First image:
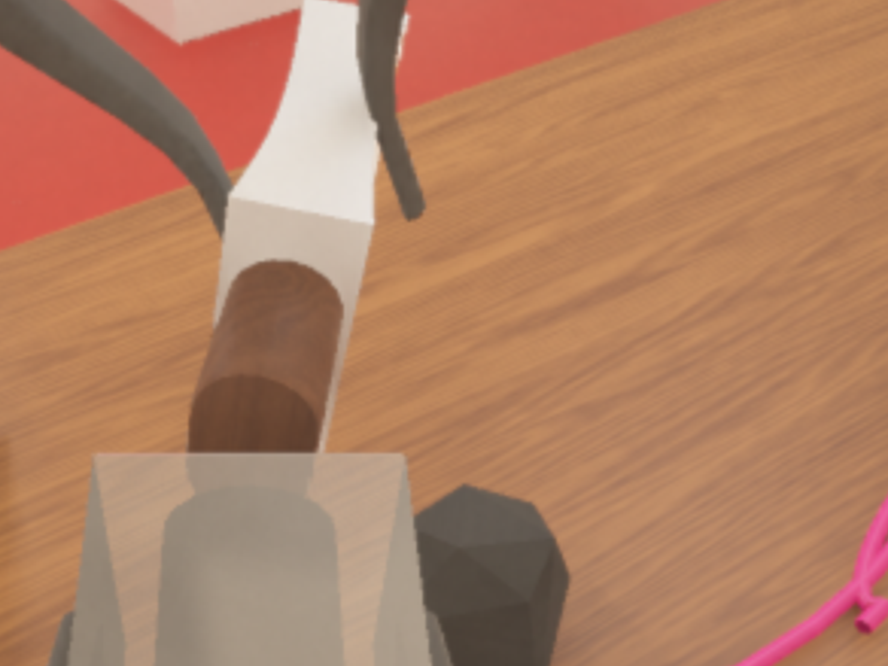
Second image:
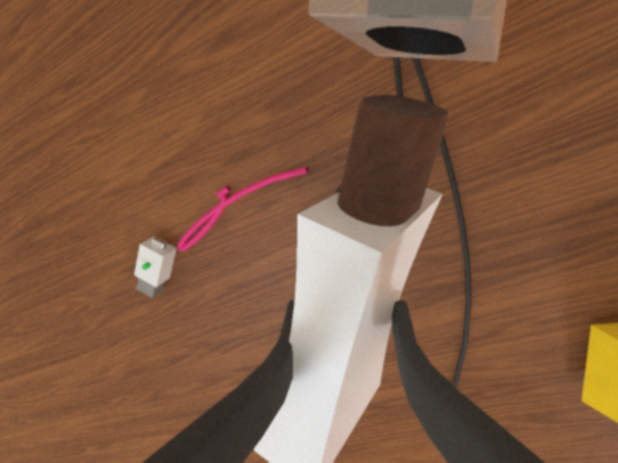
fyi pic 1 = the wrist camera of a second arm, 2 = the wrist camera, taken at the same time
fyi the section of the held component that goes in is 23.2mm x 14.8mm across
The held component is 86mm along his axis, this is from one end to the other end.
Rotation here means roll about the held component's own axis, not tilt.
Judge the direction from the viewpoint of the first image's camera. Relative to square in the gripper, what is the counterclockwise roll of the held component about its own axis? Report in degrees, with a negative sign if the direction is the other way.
-28
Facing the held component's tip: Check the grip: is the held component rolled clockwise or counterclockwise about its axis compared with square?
Clockwise
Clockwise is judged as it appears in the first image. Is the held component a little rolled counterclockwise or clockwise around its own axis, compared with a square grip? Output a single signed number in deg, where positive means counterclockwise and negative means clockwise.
-28
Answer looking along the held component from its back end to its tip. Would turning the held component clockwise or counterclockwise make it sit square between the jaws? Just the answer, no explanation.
Clockwise
